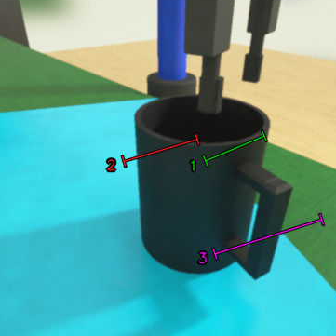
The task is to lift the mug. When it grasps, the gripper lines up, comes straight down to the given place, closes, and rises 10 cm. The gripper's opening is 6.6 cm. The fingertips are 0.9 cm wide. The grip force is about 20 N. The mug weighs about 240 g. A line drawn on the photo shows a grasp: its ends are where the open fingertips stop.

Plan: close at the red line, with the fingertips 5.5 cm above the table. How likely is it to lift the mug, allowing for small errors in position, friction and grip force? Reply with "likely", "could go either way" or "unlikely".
unlikely
